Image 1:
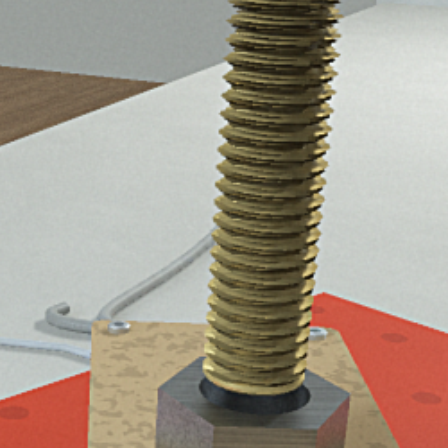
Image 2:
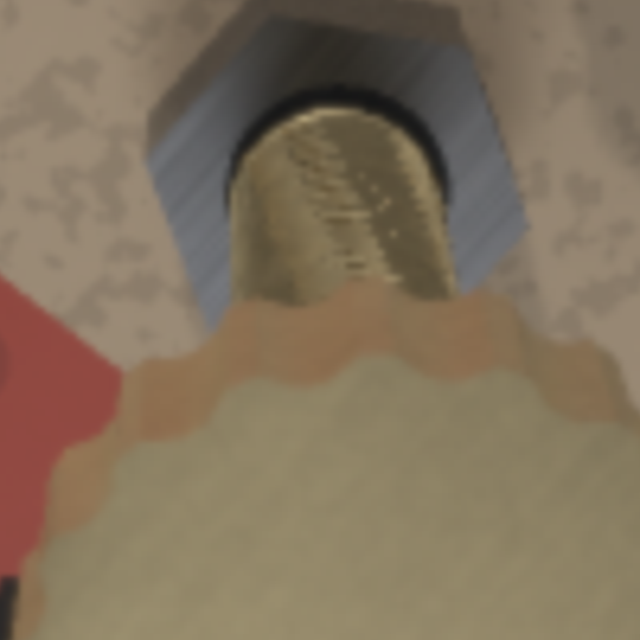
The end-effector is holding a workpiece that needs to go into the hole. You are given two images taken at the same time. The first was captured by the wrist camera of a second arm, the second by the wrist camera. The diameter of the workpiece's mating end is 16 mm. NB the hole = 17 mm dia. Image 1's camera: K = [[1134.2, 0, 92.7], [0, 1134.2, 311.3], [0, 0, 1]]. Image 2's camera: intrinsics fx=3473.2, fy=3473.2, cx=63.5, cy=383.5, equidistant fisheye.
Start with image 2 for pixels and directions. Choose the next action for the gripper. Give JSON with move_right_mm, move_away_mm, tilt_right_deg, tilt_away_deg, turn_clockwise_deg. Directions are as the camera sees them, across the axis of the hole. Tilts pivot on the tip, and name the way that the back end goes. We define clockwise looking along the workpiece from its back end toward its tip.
{"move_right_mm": 0.3, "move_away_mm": -0.3, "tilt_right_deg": 0, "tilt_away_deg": 0, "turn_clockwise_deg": 0}
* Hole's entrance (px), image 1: [254, 390]
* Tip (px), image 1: [253, 375]
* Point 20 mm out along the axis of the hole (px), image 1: [265, 266]
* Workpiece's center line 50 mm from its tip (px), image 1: [282, 41]
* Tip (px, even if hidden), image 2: [335, 207]
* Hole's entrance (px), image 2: [337, 194]
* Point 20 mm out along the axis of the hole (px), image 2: [346, 274]
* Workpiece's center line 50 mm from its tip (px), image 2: [359, 442]
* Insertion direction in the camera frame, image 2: [0.04, -0.33, 0.94]
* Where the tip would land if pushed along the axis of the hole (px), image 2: [334, 198]
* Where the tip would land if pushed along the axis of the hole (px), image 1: [252, 390]
